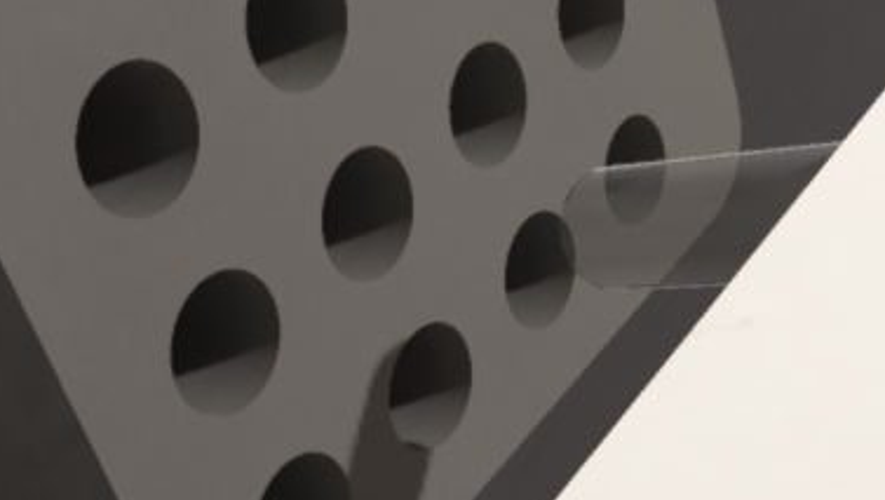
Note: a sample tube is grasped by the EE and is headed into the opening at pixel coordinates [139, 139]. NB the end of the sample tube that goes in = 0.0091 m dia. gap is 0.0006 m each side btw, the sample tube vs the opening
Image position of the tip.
(600, 229)
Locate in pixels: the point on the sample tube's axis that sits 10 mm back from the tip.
(701, 221)
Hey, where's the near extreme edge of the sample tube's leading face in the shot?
(560, 227)
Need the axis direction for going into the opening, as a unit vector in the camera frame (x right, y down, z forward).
[-0.87, -0.09, 0.49]
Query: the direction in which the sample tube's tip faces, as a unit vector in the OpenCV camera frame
[-0.76, 0.06, 0.65]
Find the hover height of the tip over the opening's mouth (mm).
16.8
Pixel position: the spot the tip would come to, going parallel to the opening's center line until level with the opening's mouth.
(421, 209)
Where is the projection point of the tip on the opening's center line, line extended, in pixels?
(338, 158)
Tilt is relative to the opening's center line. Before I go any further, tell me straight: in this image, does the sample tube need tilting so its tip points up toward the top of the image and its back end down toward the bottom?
Yes
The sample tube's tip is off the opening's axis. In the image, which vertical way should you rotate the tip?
Up
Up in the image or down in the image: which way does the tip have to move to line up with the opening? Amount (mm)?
2.9 mm up
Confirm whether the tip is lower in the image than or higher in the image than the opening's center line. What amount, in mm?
2.9 mm lower
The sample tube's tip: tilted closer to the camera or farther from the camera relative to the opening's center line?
Farther
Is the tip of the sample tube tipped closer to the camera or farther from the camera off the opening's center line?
Farther
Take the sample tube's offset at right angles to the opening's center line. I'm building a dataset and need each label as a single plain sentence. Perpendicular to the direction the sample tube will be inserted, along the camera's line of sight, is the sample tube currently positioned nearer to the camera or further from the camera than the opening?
It is positioned further from the camera.
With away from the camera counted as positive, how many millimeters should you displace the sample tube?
-29.0 mm
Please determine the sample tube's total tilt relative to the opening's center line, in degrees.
14
